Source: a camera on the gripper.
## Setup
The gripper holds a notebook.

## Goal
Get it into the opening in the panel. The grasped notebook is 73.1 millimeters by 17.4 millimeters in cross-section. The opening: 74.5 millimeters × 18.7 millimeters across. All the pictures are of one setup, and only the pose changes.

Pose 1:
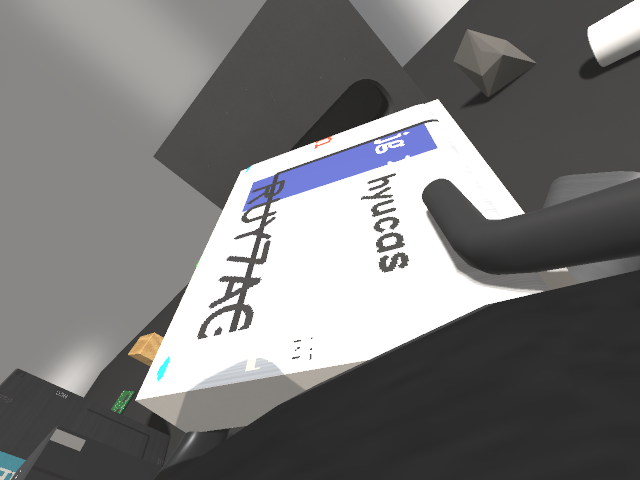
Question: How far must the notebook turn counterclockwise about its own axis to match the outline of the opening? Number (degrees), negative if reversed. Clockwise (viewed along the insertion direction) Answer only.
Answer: 24
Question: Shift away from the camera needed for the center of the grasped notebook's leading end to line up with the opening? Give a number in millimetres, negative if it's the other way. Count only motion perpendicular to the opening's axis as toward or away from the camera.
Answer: 7.5
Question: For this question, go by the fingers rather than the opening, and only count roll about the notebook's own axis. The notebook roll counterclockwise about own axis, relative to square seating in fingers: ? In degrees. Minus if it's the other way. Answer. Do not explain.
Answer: -24
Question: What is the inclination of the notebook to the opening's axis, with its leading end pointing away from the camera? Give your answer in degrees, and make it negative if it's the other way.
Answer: -9
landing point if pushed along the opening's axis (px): (335,141)

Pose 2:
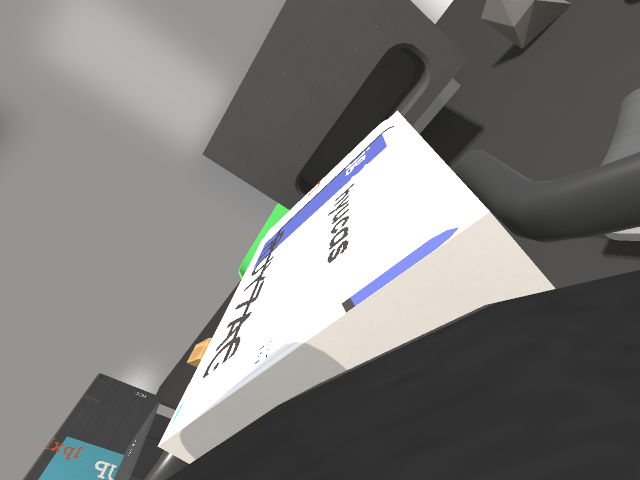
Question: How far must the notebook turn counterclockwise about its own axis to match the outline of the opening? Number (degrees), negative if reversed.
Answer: 9
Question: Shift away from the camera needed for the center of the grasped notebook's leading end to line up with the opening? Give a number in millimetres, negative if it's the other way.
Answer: -14.2
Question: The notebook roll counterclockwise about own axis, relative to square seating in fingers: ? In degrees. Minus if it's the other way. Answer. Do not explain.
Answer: 0
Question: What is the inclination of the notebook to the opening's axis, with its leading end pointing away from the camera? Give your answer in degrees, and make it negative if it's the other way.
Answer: 3
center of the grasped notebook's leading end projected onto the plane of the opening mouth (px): (333,172)

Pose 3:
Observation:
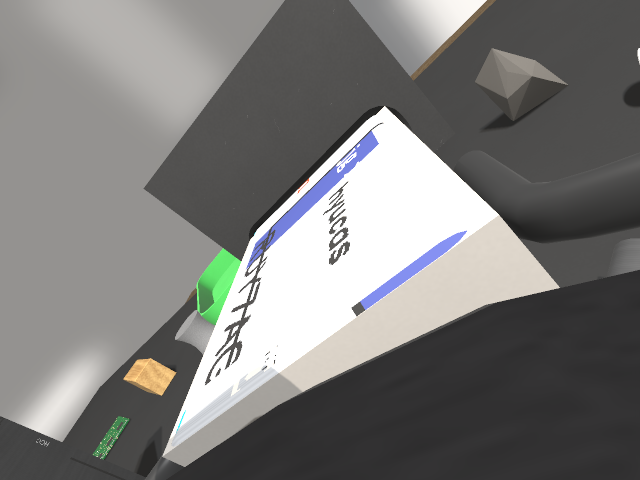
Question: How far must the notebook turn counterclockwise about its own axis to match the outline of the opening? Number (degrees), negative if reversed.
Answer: 0
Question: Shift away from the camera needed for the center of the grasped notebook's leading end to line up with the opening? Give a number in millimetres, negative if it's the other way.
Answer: 0.0
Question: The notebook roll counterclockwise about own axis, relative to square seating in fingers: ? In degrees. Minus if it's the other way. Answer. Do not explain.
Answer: 0
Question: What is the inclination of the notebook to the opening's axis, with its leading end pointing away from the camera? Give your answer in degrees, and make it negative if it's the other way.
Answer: 0
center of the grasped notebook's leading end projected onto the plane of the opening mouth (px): (324,193)

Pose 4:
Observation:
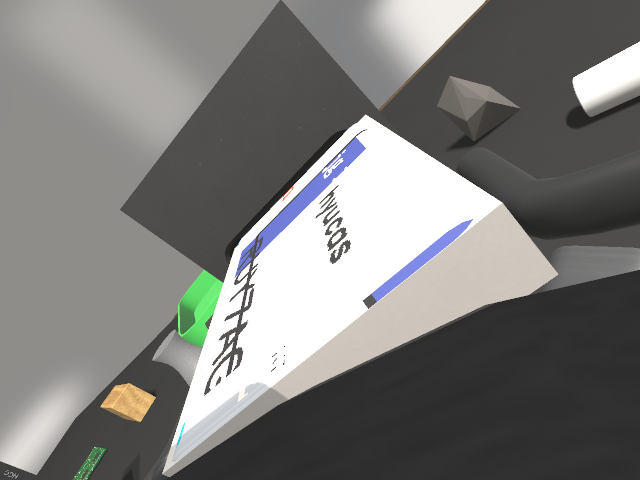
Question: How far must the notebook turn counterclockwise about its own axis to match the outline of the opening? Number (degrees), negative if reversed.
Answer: 0
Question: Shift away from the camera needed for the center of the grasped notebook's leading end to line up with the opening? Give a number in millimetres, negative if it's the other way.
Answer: 5.7
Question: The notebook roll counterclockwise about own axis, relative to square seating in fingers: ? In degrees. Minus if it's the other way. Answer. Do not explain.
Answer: -1
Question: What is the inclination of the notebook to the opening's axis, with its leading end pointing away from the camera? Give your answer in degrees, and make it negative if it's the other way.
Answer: -1
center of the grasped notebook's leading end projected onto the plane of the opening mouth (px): (308,198)

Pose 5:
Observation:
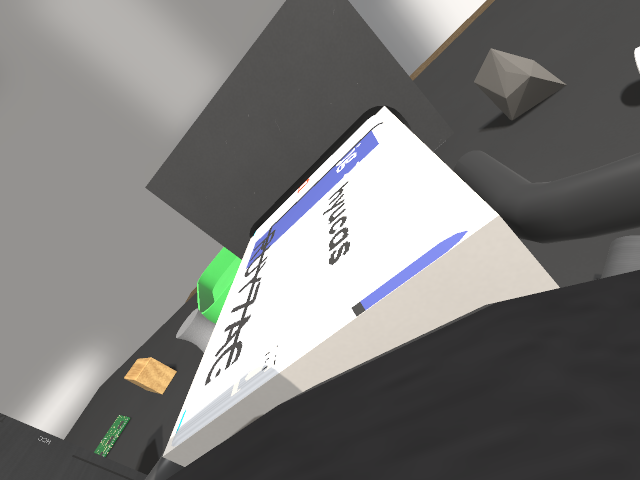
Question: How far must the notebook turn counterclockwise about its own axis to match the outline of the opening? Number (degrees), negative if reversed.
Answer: 0
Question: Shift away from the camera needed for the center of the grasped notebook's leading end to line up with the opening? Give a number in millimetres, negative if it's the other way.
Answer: 0.1
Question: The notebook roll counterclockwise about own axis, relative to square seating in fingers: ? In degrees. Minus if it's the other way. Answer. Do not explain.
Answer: 0
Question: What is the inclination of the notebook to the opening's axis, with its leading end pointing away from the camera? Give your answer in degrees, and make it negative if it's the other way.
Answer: 0
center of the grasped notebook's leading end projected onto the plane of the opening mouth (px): (324,192)
